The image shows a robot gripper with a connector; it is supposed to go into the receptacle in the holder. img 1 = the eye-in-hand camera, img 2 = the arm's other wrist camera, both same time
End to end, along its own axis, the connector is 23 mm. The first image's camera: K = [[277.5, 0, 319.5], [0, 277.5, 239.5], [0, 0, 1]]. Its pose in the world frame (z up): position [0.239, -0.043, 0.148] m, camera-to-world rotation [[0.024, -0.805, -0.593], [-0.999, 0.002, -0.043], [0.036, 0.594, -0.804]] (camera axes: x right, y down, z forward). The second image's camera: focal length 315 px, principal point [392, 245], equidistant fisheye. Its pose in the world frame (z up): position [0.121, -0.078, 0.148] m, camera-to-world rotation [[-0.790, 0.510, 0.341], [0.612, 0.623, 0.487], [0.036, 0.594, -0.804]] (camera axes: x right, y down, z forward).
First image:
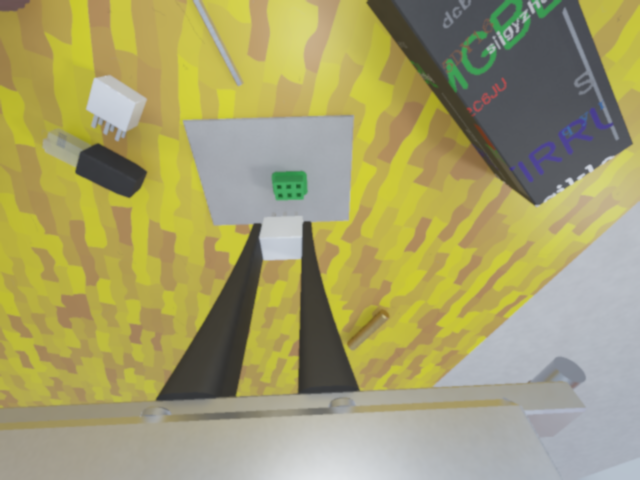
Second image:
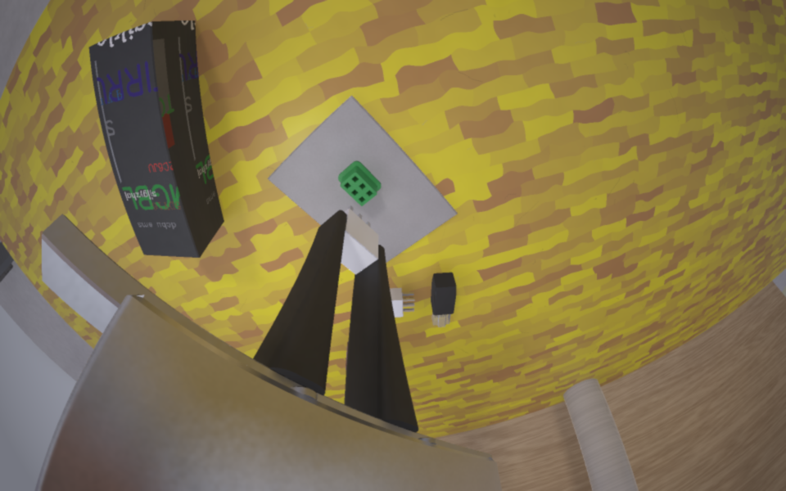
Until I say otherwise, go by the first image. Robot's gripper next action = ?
It's lined up and straight, so push it straight in.
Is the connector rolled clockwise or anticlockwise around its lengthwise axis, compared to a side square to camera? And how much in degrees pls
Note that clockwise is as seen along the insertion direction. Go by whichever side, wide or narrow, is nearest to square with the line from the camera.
11° anticlockwise
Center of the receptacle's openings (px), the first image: [289, 191]
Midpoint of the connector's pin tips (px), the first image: [285, 217]
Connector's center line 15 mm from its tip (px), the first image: [283, 236]
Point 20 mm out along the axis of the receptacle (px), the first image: [286, 210]
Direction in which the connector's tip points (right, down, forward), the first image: [-0.04, -0.59, 0.80]
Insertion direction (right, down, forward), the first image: [-0.04, -0.59, 0.80]
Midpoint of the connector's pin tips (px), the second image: [355, 219]
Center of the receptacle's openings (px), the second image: [358, 189]
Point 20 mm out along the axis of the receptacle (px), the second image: [355, 210]
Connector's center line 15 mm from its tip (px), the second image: [352, 240]
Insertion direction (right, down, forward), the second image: [-0.04, -0.59, 0.80]
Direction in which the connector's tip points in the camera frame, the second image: [-0.04, -0.59, 0.80]
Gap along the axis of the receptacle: 26.9 mm
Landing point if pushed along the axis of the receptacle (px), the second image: [358, 189]
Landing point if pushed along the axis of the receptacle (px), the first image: [288, 191]
